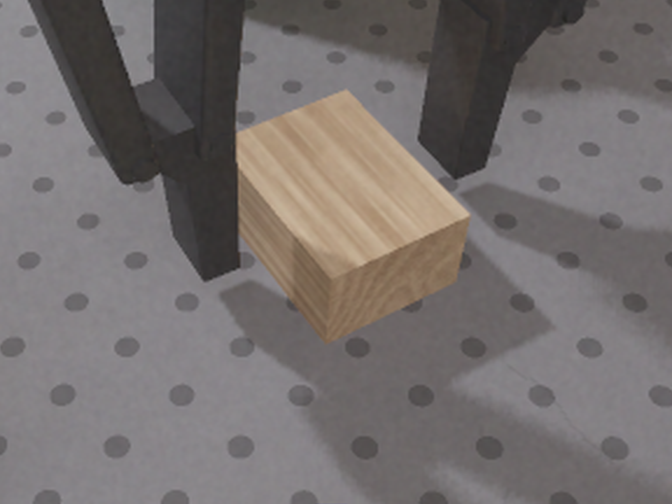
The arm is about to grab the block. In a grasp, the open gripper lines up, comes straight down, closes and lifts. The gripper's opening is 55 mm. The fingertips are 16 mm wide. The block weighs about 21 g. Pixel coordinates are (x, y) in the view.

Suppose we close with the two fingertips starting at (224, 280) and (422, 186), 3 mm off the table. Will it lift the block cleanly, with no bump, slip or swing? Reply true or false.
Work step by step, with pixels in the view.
Way in: clear.
The fingers overlap it by 18 mm from their tips.
Width at the pads: 34 mm
Once gripped, the pads press on it head-on.
Weight: about 21 g
Center of mass: (336, 211), 2 mm horizontally from the middle of where it's gripped
The pads can hold that.
Answer: true
